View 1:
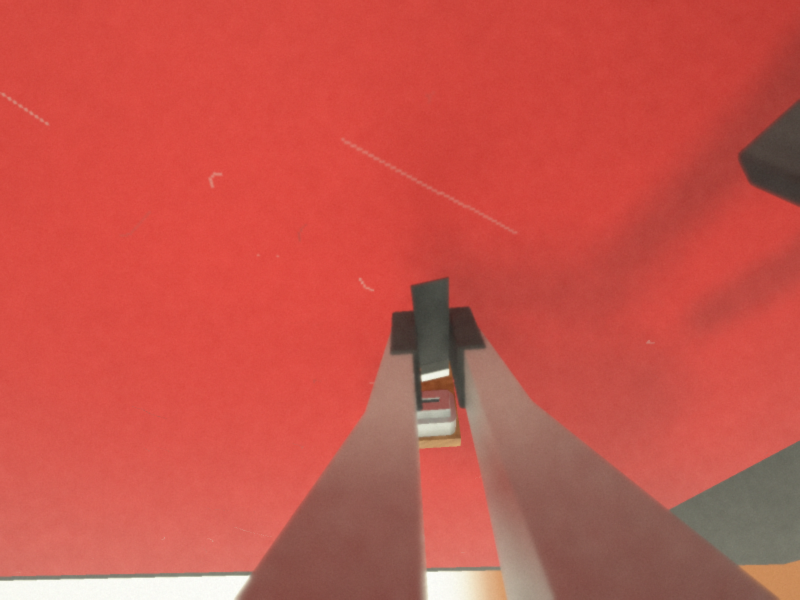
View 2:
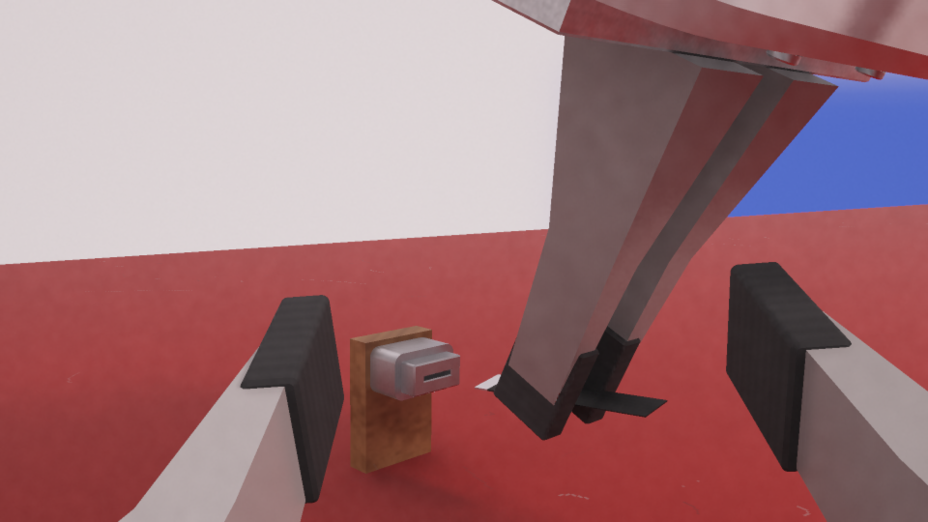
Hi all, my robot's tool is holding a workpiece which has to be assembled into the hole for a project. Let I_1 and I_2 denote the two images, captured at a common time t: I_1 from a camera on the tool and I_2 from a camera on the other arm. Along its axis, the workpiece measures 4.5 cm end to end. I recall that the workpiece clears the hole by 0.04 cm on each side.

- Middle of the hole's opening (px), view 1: (426, 400)
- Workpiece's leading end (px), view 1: (435, 377)
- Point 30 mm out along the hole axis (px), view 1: (423, 349)
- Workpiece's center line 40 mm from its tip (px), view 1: (430, 297)
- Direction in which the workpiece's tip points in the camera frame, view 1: [0.10, 0.61, 0.79]
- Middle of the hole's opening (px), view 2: (438, 375)
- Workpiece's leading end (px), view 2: (486, 381)
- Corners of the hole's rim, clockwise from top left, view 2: (424, 376), (451, 370), (451, 374), (424, 381)
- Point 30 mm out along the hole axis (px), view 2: (527, 403)
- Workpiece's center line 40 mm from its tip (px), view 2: (632, 404)
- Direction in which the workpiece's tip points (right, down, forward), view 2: [-0.72, -0.02, 0.70]
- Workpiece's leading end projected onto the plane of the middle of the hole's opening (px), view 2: (429, 364)
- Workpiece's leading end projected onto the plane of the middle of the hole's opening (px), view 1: (435, 409)

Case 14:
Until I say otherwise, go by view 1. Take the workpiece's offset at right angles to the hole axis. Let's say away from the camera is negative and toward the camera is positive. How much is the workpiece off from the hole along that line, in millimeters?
+3.3 mm

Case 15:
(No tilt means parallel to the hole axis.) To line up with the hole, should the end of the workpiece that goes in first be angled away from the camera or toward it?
toward

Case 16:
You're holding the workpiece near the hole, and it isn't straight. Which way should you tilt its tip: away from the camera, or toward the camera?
toward

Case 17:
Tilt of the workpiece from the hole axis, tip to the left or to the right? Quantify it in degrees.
Right, 1 deg

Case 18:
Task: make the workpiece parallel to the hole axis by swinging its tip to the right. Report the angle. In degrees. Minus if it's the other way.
-1

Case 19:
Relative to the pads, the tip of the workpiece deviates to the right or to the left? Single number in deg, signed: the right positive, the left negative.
+1

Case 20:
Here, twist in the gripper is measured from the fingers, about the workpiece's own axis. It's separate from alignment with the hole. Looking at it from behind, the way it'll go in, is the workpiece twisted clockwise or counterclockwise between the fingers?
counterclockwise

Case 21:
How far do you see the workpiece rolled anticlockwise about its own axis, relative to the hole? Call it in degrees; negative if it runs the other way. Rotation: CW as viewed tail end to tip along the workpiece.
+9
